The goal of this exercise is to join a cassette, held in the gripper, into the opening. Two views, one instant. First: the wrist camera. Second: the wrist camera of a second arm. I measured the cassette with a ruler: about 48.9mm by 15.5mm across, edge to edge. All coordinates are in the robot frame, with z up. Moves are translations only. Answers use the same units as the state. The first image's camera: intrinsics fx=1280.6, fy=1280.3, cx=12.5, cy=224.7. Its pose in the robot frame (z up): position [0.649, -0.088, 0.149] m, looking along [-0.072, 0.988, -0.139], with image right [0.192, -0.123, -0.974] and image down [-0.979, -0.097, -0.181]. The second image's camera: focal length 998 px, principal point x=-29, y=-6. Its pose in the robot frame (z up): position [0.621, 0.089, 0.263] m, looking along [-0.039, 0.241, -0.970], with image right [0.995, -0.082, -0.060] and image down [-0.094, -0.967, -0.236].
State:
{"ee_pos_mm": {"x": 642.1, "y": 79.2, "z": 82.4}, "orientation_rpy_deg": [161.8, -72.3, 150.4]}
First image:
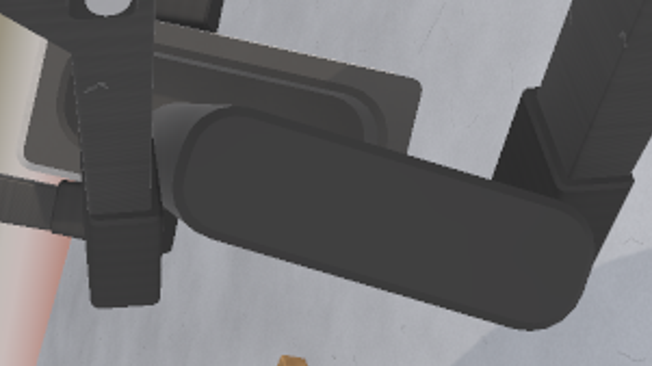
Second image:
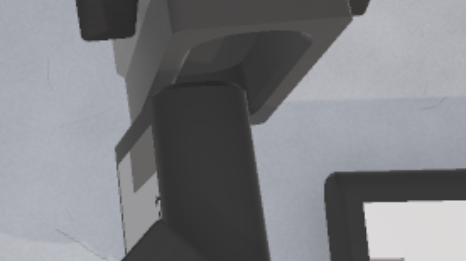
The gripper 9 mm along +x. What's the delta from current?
{"x": 9.0, "y": 0.0, "z": 0.0}
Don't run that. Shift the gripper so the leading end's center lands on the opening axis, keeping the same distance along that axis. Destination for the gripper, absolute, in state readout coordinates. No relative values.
{"x": 650.1, "y": 80.9, "z": 93.5}
